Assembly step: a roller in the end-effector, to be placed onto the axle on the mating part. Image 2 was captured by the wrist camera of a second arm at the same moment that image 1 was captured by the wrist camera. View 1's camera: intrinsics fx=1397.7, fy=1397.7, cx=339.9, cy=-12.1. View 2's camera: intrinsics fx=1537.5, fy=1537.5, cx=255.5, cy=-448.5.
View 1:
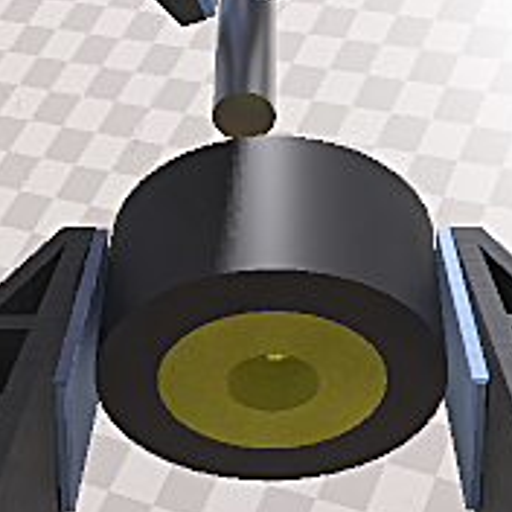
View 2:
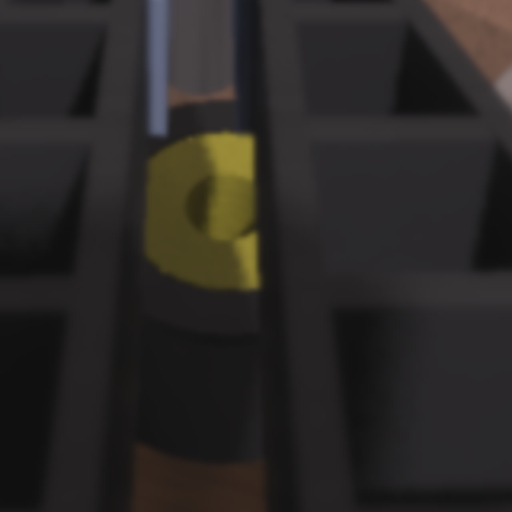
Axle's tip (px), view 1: (244, 116)
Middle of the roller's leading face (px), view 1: (273, 243)
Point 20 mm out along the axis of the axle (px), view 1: (240, 240)
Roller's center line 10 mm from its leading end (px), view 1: (273, 320)
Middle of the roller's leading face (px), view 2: (226, 206)
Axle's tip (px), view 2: (201, 71)
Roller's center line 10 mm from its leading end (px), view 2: (223, 274)
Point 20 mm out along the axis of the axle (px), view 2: (200, 228)
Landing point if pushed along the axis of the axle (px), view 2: (228, 56)
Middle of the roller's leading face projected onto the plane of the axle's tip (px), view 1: (274, 124)

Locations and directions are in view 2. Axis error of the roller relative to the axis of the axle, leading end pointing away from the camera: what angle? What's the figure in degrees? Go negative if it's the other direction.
-3.7

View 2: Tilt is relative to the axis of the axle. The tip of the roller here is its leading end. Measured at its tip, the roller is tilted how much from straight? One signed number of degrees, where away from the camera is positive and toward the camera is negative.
-3.7°

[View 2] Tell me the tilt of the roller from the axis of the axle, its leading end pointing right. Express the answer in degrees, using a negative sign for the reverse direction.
1.7

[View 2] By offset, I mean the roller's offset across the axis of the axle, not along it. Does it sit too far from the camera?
Yes.

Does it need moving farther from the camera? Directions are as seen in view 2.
No.

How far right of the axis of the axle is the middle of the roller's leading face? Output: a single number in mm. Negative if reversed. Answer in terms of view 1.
4

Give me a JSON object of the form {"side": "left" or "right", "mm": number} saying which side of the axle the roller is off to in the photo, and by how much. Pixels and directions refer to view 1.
{"side": "right", "mm": 4}

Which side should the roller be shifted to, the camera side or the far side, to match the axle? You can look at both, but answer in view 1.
The camera side, 1 mm.
